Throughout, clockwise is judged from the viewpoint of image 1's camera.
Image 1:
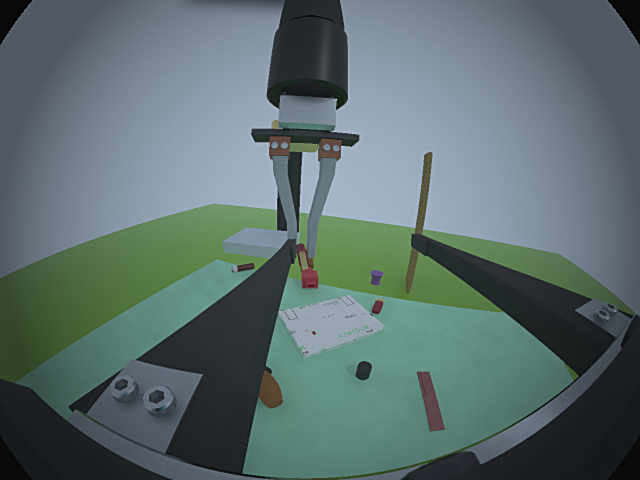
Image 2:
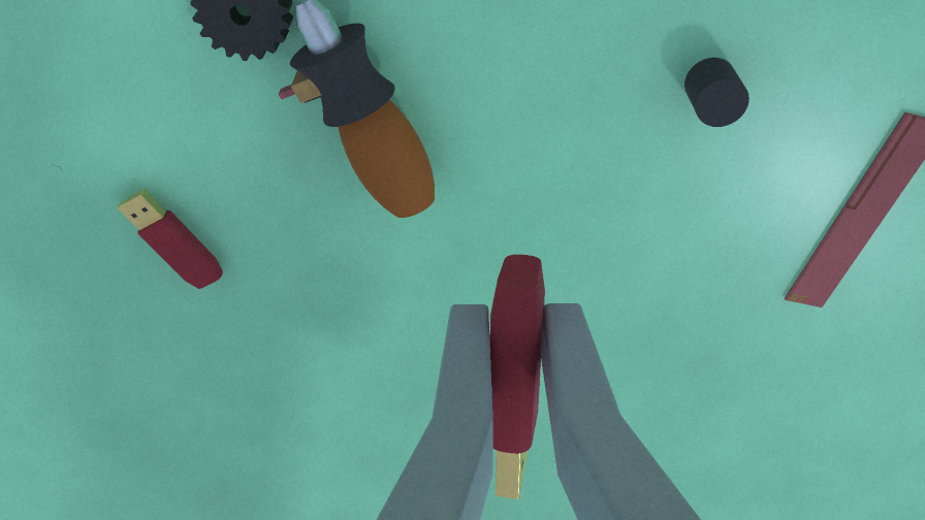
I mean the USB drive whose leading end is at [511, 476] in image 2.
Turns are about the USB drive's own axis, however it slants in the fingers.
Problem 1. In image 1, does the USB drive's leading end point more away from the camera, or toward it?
toward
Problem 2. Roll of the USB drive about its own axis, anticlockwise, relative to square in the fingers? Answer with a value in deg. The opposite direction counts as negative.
11
